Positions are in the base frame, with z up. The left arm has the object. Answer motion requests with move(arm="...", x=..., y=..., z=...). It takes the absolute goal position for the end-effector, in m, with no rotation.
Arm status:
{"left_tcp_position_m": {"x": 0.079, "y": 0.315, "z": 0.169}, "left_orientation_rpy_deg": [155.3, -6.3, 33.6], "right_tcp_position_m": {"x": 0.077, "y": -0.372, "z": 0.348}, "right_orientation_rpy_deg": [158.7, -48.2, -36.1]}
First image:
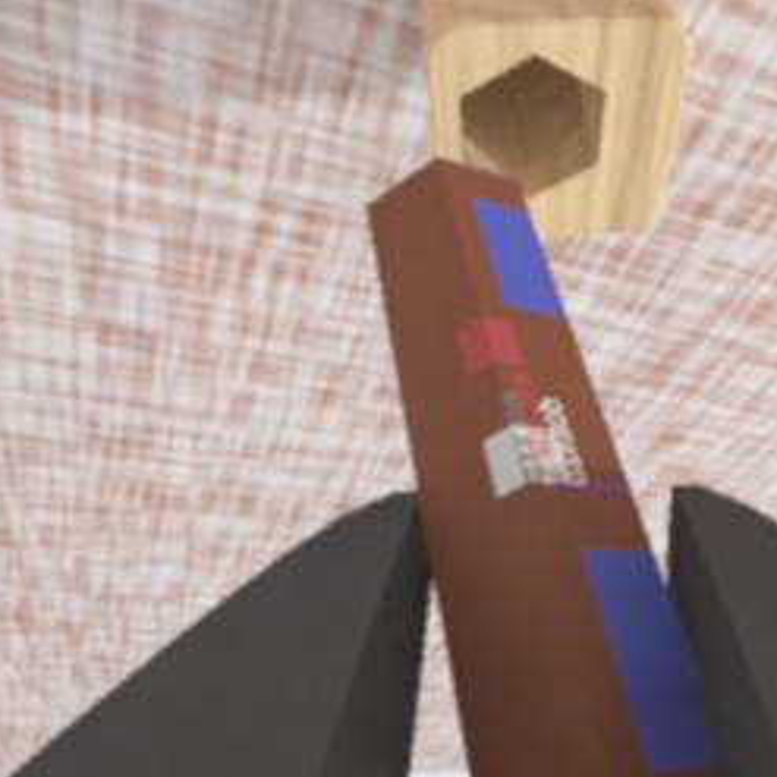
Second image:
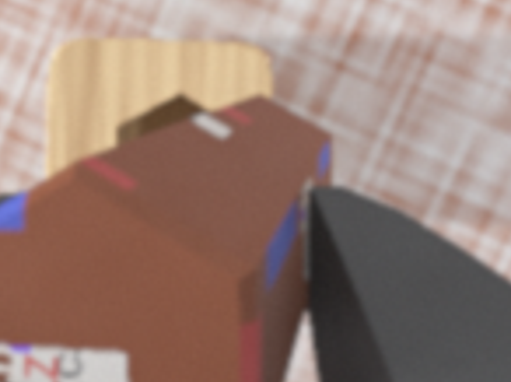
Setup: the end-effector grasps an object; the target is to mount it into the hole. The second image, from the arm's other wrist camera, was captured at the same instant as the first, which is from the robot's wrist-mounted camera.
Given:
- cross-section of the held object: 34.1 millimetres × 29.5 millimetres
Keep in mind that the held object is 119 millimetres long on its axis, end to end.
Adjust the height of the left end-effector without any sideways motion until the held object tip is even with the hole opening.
move(arm="left", x=0.079, y=0.315, z=0.144)
